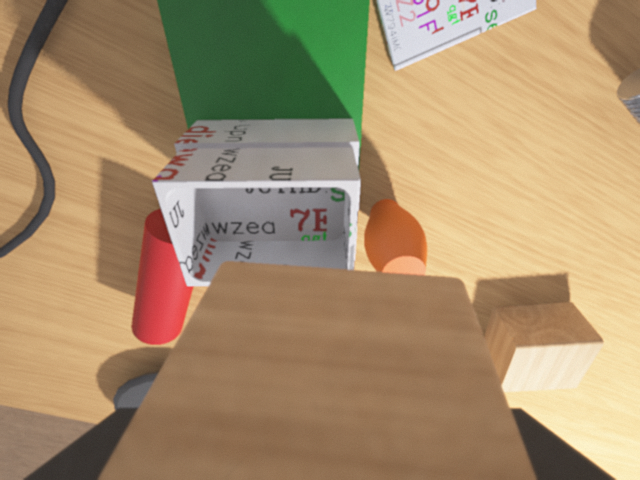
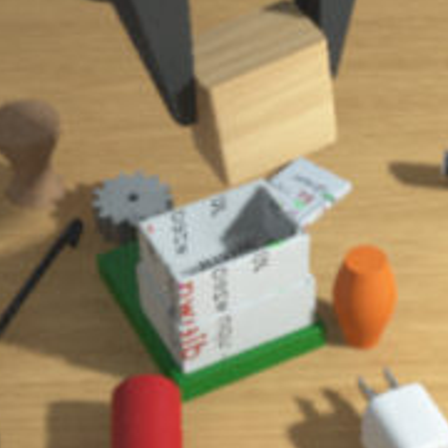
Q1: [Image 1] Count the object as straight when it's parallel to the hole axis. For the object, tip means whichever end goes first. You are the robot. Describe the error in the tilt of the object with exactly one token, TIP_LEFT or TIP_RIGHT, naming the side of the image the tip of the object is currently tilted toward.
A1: TIP_RIGHT
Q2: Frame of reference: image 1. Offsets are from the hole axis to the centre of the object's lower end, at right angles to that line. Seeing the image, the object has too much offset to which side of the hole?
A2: The right
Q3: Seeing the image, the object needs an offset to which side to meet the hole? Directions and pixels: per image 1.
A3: The left
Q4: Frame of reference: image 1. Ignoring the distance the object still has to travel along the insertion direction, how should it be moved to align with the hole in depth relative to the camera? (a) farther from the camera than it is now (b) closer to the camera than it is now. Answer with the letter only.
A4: a
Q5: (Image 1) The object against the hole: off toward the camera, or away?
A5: toward the camera
